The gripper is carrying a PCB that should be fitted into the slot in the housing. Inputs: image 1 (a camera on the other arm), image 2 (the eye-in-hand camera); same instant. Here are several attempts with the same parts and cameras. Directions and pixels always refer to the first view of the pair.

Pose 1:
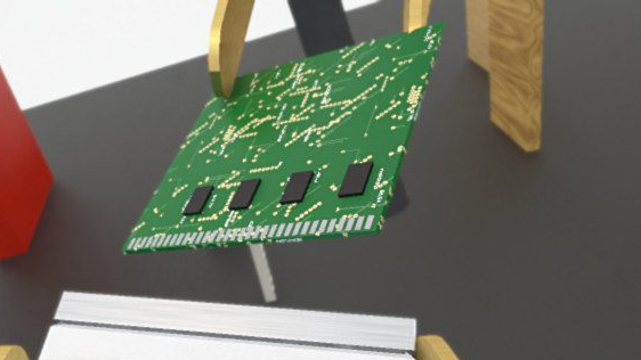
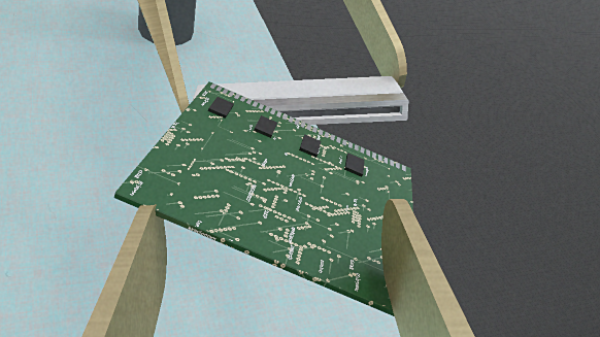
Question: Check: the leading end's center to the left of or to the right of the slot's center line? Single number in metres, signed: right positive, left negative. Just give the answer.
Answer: -0.0030
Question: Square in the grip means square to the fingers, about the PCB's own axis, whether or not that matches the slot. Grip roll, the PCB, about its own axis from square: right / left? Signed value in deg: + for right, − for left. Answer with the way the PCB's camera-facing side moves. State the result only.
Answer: -22
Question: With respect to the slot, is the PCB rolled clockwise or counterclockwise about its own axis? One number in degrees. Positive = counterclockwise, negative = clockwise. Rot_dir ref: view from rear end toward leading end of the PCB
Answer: -23
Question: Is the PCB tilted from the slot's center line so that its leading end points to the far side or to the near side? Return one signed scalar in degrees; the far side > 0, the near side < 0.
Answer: +1
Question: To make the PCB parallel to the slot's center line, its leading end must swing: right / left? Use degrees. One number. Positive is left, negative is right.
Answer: -11
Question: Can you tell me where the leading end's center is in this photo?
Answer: (232, 244)
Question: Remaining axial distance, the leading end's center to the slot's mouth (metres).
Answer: 0.0169 m

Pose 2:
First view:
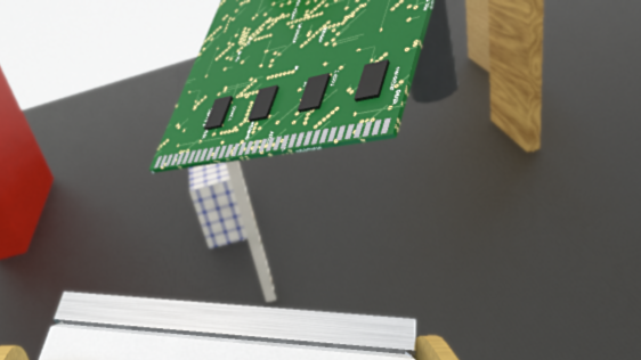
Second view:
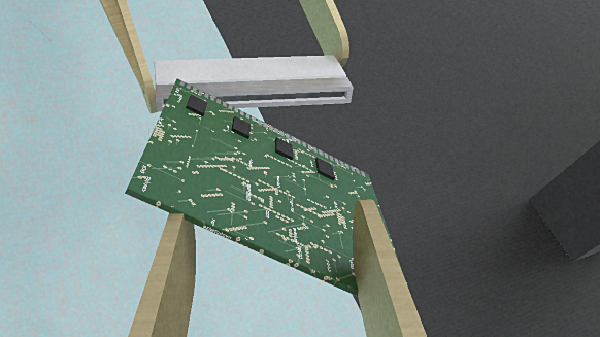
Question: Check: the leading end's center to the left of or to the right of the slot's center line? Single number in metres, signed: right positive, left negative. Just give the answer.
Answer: -0.0019
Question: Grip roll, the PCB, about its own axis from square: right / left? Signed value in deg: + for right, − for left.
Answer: -30
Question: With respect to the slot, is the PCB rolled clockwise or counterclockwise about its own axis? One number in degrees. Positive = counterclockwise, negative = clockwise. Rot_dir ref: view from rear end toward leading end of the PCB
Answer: -27
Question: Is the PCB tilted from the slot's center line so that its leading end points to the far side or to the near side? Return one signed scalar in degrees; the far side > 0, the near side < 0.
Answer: +13
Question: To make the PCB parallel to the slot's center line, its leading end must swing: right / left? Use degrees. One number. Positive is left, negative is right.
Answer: -8
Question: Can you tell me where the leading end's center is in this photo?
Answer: (254, 156)
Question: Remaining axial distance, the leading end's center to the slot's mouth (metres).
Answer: 0.0366 m

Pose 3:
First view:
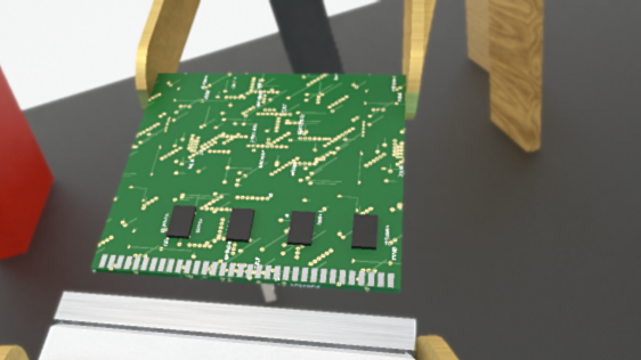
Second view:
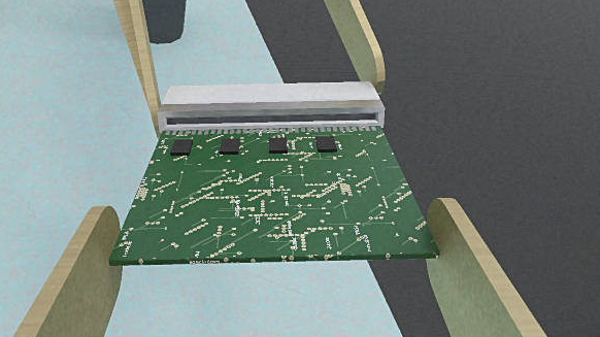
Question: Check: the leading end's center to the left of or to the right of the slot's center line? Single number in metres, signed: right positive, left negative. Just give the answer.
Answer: 0.0000
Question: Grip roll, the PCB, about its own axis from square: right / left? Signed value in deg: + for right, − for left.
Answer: 0
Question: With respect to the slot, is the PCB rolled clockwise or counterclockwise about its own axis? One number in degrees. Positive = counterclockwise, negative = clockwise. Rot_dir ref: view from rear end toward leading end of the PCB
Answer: 0
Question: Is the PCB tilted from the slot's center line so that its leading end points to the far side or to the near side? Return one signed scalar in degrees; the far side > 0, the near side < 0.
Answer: 0
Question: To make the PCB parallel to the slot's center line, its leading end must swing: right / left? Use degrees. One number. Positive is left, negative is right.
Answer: 0
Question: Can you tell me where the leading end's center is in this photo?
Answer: (238, 280)
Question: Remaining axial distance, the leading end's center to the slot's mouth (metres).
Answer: 0.0088 m

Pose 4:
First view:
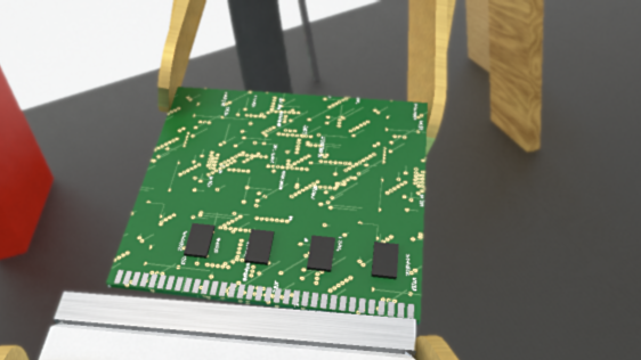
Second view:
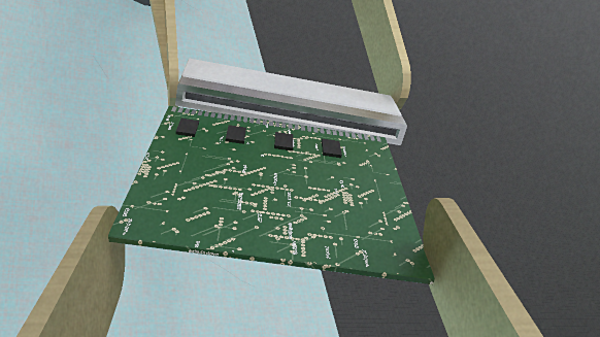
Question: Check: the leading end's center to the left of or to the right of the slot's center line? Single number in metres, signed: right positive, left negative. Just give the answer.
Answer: +0.0048
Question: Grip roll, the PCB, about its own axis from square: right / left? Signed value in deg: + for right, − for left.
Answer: -10
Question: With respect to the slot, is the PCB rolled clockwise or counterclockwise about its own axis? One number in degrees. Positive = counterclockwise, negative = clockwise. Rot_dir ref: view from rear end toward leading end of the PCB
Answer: +2
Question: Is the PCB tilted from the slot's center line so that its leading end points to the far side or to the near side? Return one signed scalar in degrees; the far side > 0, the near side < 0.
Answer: -1
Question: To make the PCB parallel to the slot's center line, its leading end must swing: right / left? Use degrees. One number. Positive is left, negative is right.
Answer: -2
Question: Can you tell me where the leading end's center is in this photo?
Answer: (256, 303)
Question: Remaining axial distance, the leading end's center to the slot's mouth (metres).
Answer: 0.0044 m
